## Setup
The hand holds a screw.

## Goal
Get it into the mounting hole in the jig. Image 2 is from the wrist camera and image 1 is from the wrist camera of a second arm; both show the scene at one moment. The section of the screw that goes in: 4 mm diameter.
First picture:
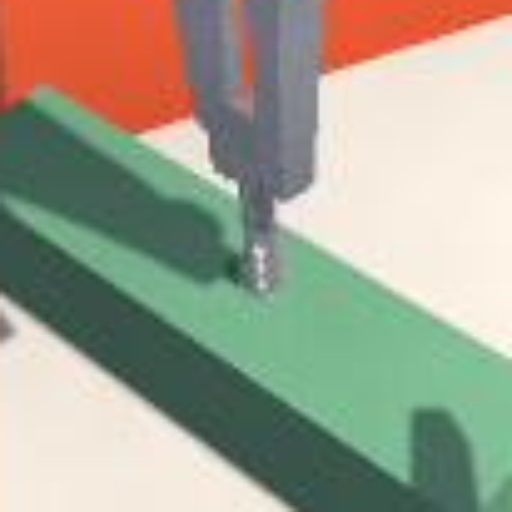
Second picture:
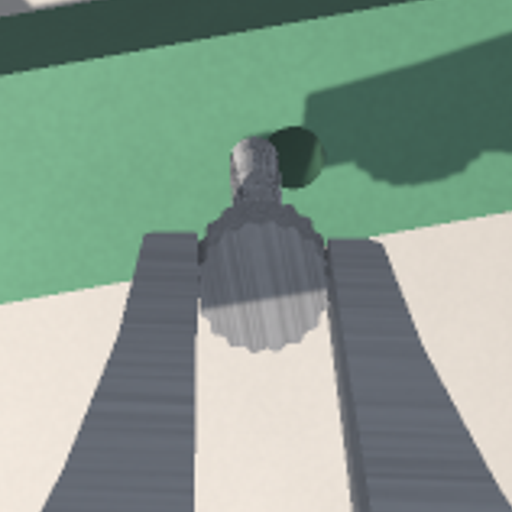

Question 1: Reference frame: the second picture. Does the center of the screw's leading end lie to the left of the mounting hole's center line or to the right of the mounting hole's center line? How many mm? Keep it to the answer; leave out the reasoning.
Left, 3.2 mm

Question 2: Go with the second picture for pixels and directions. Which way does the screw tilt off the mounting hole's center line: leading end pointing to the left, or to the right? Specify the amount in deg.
0°

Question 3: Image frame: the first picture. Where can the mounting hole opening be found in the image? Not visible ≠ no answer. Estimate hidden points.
(246, 268)

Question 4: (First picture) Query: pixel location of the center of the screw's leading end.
(264, 284)

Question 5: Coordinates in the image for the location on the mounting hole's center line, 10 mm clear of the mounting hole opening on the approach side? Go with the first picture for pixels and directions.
(240, 202)

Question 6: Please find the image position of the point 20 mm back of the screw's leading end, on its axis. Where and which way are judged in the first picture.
(253, 145)

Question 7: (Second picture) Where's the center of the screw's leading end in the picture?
(253, 158)

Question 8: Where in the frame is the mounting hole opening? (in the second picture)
(293, 157)

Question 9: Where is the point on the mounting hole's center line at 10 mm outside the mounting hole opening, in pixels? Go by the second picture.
(299, 208)

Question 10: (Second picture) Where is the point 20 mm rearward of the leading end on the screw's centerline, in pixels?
(261, 269)

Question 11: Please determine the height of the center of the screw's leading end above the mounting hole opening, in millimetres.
0.2 mm

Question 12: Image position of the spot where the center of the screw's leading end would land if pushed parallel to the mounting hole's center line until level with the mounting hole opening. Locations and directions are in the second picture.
(253, 158)

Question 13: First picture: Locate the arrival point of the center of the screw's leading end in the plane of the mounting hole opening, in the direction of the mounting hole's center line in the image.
(264, 285)

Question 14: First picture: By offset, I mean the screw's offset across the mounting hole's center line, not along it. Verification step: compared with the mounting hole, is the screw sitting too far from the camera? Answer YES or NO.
NO
